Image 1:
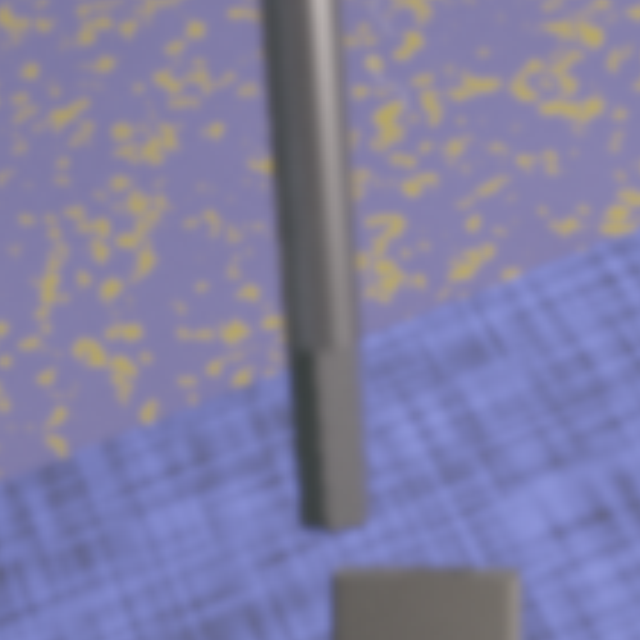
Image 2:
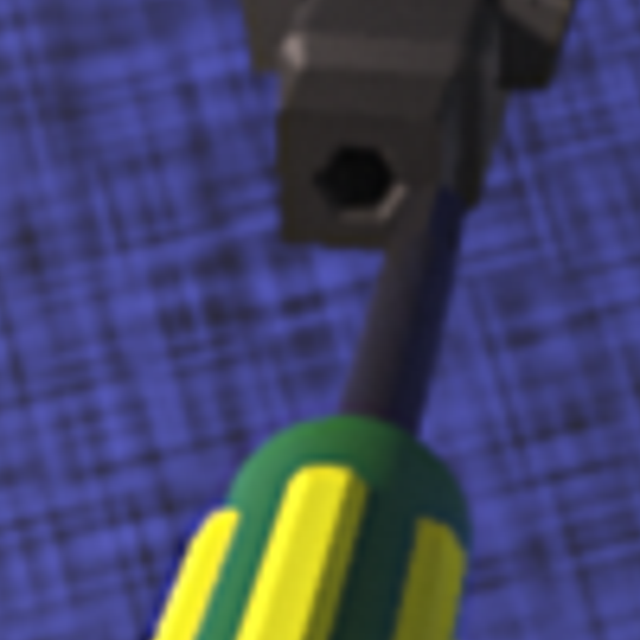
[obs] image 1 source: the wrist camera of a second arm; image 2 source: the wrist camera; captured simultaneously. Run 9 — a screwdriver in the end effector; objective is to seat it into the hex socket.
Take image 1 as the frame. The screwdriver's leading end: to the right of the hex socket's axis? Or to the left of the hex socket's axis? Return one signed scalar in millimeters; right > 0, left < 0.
-5.0

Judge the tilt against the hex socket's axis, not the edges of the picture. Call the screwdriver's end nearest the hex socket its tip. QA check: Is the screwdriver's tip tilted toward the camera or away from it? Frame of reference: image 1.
The tip is tilted 9° away from the camera.

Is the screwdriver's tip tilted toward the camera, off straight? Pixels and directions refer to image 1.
No.

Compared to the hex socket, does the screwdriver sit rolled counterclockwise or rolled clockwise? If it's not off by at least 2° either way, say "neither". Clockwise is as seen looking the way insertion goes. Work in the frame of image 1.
Counterclockwise

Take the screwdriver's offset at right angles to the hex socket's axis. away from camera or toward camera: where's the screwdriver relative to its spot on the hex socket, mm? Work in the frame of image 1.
away from camera, 0.7 mm

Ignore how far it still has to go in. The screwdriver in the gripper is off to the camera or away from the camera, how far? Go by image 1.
Away from the camera, 0.7 mm.

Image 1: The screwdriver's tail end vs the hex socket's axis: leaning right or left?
Left

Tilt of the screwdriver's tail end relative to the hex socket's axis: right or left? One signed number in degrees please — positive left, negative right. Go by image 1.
4
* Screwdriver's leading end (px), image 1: (336, 527)
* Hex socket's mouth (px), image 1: (427, 570)
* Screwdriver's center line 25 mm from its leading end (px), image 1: (303, 55)
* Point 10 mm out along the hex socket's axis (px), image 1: (429, 387)
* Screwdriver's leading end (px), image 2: (434, 213)
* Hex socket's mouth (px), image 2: (358, 183)
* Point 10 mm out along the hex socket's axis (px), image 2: (329, 260)
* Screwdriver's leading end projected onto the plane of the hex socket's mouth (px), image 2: (440, 196)
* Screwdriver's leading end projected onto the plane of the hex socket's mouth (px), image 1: (336, 568)

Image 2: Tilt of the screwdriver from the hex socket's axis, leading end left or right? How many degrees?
Left, 1°
